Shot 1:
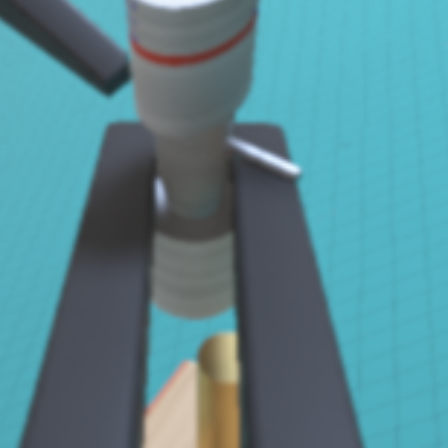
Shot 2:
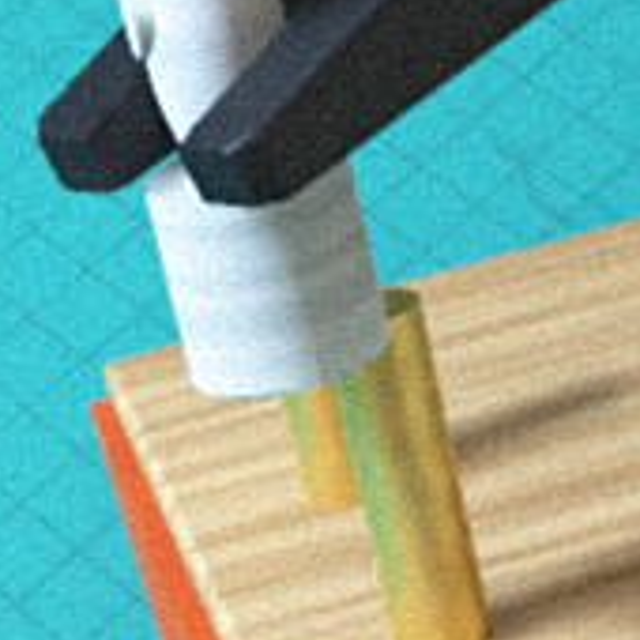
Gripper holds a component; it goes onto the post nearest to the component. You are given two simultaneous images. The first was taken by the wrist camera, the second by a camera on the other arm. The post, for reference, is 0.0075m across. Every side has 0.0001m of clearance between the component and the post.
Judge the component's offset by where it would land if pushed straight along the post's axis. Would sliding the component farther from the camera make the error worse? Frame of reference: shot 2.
No

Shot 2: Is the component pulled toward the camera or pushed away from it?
pulled

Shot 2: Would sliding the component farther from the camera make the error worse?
No

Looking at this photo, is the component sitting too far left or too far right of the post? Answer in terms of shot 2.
It's sitting too far left.
